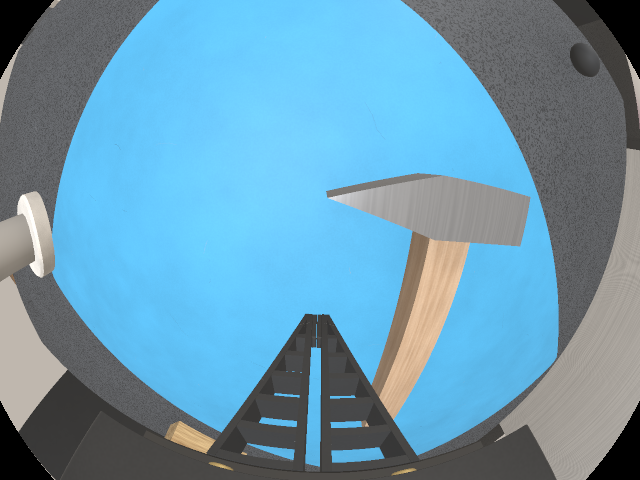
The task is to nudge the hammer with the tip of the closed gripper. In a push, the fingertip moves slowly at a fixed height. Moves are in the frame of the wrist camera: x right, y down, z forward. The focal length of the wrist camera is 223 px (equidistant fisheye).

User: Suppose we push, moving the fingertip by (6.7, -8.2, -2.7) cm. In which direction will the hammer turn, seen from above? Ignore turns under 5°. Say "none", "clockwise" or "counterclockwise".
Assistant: clockwise

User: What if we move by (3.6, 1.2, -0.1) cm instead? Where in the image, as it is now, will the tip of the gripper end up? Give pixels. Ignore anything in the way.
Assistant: (389, 338)

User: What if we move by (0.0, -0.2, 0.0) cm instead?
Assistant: (317, 315)

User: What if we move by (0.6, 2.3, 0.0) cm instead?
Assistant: (329, 361)

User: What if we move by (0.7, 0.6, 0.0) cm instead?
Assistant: (332, 331)
